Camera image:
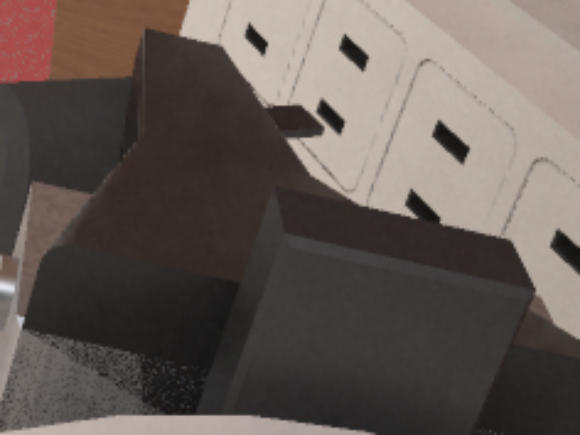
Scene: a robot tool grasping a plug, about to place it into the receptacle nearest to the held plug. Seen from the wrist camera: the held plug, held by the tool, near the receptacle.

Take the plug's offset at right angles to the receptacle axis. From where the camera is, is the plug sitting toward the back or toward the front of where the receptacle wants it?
back
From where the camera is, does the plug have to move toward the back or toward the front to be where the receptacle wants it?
front
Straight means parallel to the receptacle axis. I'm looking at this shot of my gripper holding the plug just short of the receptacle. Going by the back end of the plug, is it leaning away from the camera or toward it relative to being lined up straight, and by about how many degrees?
Toward the camera, 2°
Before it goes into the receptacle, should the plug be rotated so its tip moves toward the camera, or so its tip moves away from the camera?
It should be rotated so its tip moves toward the camera.
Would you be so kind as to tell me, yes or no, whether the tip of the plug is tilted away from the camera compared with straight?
Yes
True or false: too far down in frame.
False
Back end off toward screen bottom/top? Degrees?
Toward screen bottom, 4°
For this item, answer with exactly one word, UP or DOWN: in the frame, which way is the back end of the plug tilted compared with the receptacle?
DOWN
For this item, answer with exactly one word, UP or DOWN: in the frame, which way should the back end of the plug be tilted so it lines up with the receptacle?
UP
